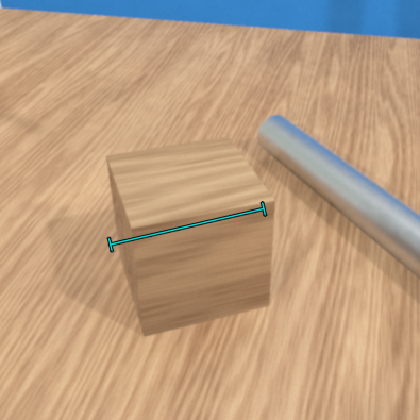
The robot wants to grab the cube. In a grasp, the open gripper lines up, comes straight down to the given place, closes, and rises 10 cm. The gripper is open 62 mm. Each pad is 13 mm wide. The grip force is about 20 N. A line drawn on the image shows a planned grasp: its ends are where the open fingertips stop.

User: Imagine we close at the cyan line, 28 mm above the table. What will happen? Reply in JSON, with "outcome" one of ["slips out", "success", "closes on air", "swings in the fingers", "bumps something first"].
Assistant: {"outcome": "success"}
